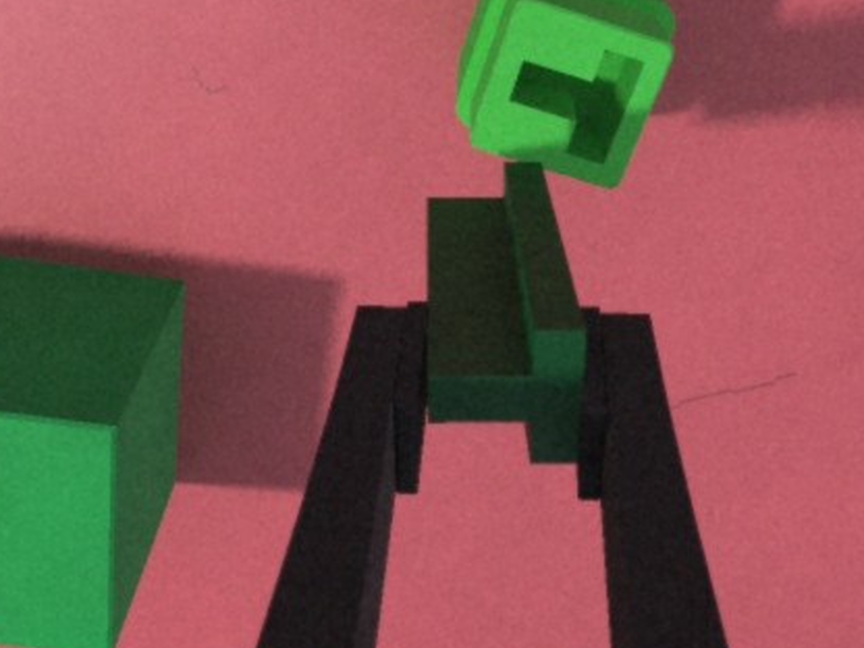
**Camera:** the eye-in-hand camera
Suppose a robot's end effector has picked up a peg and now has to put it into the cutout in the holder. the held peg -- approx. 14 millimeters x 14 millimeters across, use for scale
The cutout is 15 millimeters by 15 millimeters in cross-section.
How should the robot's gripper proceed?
Tilt the peg's tail end 3° left and 2° farther from the camera, pivoting on its tip. Twist it 17° clockwise, as seen from its tail end. Shift the peg 12.5 mm right and 9.4 mm closer to the camera. Then push it straight in.
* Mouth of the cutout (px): (570,97)
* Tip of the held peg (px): (483,215)
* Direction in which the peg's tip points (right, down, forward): [-0.04, -0.41, 0.91]
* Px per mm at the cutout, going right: 7.7
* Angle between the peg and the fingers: 10°
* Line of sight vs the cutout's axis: 20°
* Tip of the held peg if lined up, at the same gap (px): (577,133)
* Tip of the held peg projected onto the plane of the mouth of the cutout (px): (482,174)
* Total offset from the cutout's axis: 15.7 mm
